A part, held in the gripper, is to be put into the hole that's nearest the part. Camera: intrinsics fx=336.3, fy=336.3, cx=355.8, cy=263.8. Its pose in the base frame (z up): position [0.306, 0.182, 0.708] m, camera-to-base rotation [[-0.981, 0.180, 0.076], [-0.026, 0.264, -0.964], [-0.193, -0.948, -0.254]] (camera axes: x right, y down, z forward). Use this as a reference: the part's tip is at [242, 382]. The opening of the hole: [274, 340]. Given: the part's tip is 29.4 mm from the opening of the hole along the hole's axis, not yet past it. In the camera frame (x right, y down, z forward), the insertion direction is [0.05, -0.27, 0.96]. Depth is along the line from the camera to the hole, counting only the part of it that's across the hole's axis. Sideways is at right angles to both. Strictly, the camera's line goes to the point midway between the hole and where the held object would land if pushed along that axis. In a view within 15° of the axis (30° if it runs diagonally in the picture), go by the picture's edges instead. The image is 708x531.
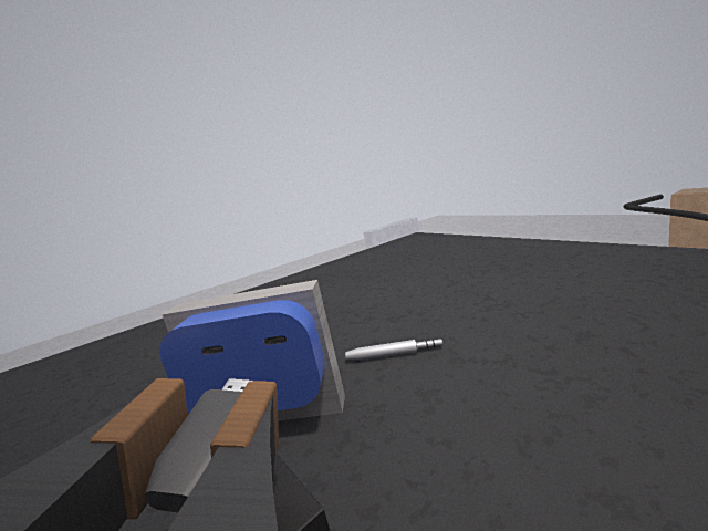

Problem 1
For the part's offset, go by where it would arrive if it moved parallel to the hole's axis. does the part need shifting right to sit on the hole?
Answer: yes

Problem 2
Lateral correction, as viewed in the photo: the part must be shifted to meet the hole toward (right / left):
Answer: Right

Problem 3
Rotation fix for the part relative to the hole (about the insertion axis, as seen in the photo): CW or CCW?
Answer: CCW

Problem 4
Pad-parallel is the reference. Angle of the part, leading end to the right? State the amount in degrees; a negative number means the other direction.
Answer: +5

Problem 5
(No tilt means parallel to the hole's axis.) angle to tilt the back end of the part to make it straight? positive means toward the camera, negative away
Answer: +8°

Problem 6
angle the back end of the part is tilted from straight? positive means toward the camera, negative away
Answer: -8°

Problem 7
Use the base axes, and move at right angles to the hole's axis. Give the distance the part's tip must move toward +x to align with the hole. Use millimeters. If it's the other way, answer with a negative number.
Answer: -0.1

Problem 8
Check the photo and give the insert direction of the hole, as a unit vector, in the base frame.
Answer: [-0.03, -1.00, 0.00]

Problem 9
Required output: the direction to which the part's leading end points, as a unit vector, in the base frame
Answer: [-0.11, -0.99, 0.11]

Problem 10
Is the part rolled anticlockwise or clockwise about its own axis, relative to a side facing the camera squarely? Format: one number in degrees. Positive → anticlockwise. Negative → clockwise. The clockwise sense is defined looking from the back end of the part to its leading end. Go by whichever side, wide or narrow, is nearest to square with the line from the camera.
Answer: +31

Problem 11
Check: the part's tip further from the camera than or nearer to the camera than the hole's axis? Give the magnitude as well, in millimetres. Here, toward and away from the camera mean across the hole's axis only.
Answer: 2.0 mm nearer

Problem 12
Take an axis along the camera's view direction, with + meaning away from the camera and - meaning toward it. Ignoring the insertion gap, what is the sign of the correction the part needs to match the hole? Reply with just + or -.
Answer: +
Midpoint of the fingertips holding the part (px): [218, 412]
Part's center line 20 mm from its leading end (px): [205, 445]
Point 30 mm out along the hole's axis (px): [244, 392]
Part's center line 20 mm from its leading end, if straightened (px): [208, 436]
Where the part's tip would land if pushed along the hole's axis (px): [272, 333]
